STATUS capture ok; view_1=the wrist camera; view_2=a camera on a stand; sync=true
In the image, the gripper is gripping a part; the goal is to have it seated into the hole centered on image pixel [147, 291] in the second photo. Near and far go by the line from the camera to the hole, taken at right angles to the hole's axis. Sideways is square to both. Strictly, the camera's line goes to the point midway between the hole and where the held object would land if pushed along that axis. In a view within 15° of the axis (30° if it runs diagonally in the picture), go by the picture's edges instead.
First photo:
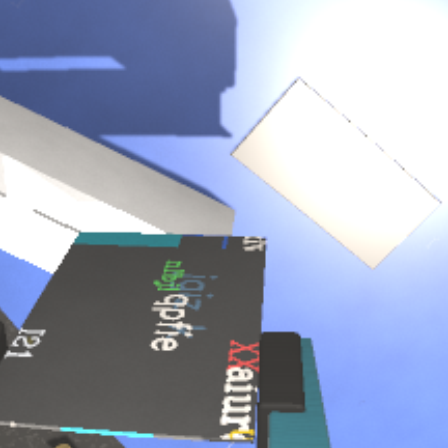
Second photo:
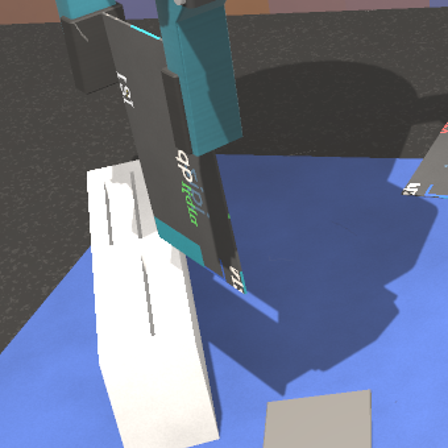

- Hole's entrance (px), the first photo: (109, 246)
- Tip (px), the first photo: (171, 234)
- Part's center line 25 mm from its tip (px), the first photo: (157, 275)
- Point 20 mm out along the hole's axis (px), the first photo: (93, 276)
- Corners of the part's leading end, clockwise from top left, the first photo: (84, 230), (261, 236), (261, 239), (85, 233)
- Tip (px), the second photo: (201, 264)
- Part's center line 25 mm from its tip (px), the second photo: (185, 201)
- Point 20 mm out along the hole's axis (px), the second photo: (134, 243)
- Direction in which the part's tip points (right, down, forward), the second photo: [0.13, 0.88, 0.46]
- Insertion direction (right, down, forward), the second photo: [0.13, 0.88, 0.46]
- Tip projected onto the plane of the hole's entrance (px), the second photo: (210, 300)
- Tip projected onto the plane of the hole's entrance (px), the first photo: (178, 214)
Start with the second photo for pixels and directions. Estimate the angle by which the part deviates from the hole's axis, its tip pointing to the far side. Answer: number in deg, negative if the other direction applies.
0.0
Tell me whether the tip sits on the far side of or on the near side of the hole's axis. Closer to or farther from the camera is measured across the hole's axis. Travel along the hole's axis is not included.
Near side
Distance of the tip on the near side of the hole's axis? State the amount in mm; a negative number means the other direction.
15.9
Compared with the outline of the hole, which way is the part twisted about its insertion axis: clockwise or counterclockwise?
It's twisted counterclockwise.
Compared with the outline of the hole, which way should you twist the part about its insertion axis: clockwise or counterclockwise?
Twist it clockwise.
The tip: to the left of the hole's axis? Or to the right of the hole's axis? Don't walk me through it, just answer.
Right
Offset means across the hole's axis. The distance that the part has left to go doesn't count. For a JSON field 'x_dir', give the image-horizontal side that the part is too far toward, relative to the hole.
right
